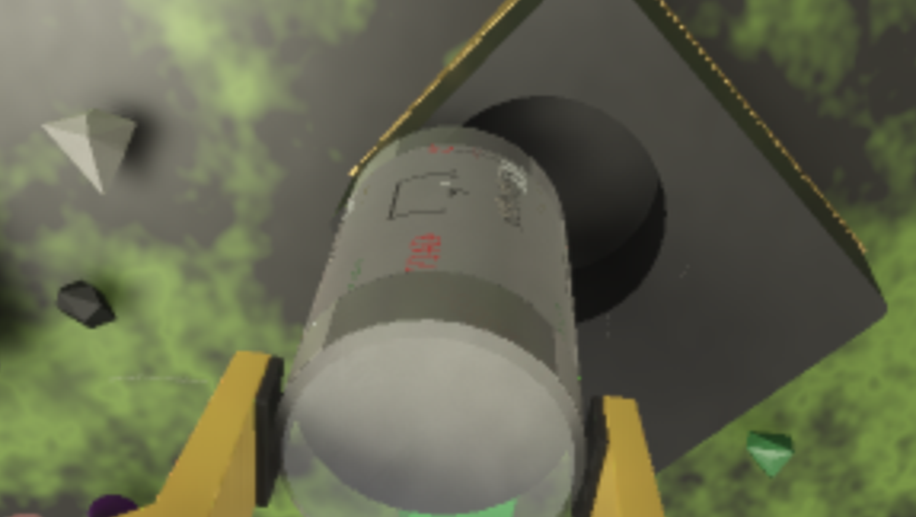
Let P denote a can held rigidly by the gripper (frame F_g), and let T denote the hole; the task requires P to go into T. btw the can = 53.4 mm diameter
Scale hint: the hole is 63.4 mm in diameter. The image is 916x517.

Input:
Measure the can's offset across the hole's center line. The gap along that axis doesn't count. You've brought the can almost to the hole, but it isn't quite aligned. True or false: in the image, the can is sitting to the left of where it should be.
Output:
True
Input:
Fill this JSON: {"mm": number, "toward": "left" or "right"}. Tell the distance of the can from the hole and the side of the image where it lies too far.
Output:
{"mm": 21.0, "toward": "left"}
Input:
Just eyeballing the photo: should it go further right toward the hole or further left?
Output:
It should go further right.
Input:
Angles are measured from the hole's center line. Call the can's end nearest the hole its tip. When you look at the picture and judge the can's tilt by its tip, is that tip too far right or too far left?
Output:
The tip is too far left.
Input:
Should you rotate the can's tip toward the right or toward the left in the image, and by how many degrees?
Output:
Toward the right, 3°
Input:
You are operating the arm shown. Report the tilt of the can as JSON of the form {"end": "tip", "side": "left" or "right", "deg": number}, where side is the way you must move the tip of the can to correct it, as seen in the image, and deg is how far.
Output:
{"end": "tip", "side": "right", "deg": 3}
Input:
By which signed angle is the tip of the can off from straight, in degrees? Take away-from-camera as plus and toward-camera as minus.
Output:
+2°
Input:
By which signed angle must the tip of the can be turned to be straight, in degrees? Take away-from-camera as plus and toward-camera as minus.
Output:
-2°
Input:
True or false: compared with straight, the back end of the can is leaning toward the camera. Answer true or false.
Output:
true
